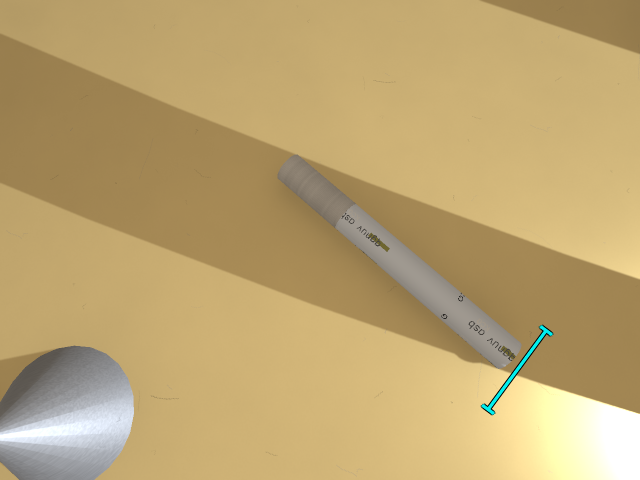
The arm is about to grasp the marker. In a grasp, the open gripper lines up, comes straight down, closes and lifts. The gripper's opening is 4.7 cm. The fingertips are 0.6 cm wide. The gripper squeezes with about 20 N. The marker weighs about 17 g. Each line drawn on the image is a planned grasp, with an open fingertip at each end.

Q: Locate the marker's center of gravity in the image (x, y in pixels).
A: [390, 254]

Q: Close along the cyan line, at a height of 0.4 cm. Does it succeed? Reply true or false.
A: false
